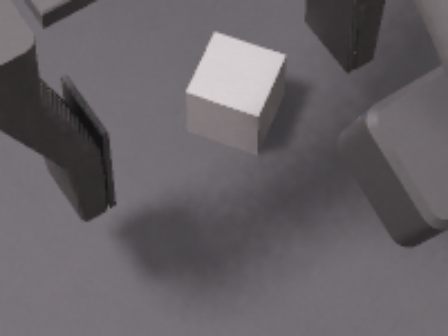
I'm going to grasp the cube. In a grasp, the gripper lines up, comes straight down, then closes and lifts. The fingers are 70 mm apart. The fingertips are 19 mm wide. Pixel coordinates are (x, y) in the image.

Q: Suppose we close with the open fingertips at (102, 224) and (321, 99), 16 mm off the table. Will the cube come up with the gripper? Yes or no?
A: No
